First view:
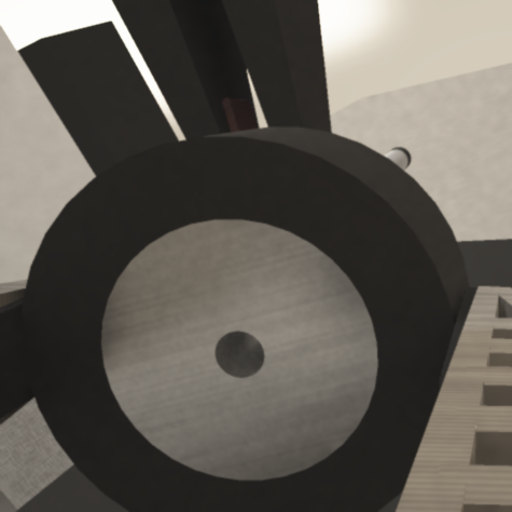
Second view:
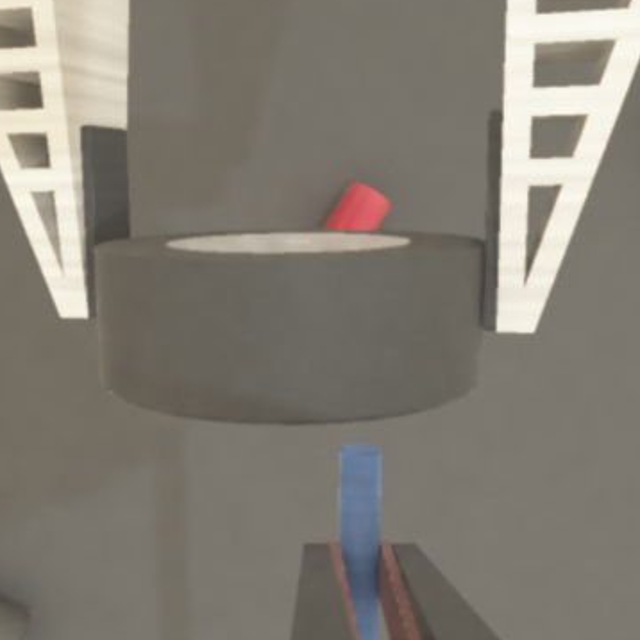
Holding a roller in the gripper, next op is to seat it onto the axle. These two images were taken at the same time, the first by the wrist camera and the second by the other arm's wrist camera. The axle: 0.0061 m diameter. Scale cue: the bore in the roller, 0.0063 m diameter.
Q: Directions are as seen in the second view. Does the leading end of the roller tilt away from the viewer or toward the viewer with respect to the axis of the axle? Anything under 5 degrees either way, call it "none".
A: none
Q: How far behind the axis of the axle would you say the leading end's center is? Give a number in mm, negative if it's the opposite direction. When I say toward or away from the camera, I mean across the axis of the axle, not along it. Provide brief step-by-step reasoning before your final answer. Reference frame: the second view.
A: The second view: leading end at [288, 373], axle at [360, 447]
The first view: leading end at [297, 300], axle at [259, 279]
Let g be the gap along the axis, d the offset away from the second view's camera, and s the offset to the right in the second view
s ≈ -10.7 mm
In the second view it looks 10.6 mm out along the axis: 0.97 g + 0.25 d + 0.01 s = 10.6
In the first view it looks 6.5 mm across the axis (down is positive): 0.86 d - 0.5 s = 6.5
Solving: g = 10.7 mm, d = 1.3 mm
Answer: 1.3
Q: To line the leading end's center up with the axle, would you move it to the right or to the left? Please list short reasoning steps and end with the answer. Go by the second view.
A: Leading end at [288, 373], axle at [360, 447]
Gap along the axis ≈ 10.8 mm
Pushed straight on, it lands at [288, 443]
Its miss has a component of 72.1 px to the left
Scale that way ≈ 6.71 px/mm
Offset = 72.1 / 6.71 = 10.7 mm
Answer: right
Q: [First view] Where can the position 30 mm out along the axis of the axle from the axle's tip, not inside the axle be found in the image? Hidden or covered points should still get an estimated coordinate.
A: [159, 365]
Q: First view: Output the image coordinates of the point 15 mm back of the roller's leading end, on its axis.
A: [256, 339]
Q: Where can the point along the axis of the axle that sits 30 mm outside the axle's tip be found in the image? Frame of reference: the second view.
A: [363, 244]
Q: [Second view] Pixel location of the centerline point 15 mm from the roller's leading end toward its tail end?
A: [287, 273]
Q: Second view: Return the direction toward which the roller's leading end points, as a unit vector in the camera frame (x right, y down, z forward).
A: [0.02, 0.99, 0.17]
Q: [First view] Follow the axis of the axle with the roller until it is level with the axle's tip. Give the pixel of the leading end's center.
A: [319, 276]
